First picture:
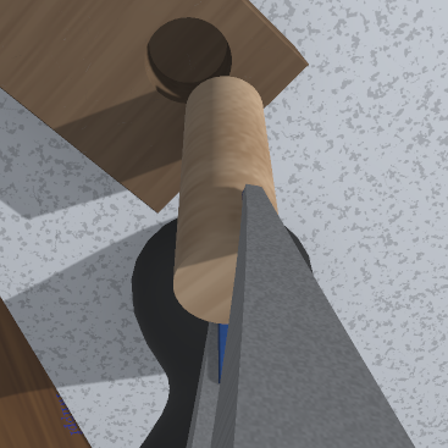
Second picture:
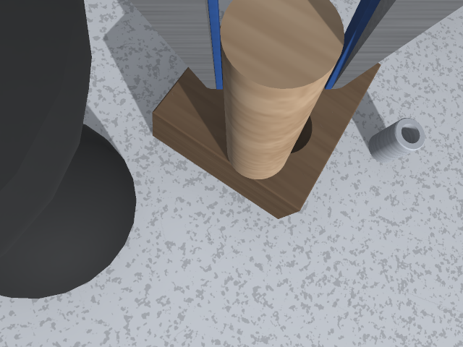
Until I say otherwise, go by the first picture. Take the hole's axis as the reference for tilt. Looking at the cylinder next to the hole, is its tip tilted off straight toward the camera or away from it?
Its tip is tilted off toward the camera.
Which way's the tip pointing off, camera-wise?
Toward the camera.
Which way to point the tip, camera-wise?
Away from the camera.
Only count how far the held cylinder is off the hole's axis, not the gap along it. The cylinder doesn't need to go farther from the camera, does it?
No, it doesn't.
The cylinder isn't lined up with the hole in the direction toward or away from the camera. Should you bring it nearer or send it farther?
Nearer
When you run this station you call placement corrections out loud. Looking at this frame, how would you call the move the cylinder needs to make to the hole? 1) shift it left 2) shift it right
1
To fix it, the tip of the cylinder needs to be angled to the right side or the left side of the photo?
It needs to be angled to the left side.
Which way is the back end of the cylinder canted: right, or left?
It's canted left.
